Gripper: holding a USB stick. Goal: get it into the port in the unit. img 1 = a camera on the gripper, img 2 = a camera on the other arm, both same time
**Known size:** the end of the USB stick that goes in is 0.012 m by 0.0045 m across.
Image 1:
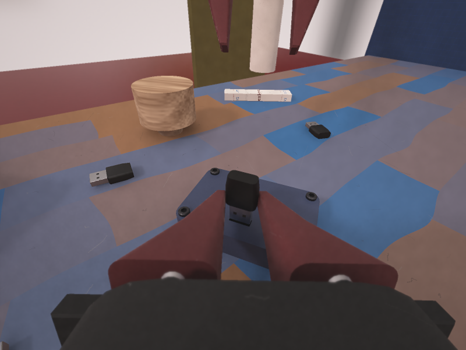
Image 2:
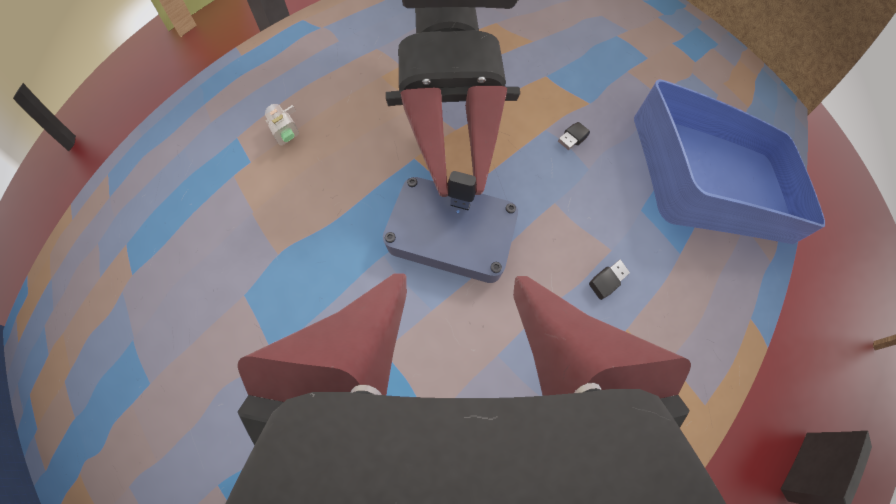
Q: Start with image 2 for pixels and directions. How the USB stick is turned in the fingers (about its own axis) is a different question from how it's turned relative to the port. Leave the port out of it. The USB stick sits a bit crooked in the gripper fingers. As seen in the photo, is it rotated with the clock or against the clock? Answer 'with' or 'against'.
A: with
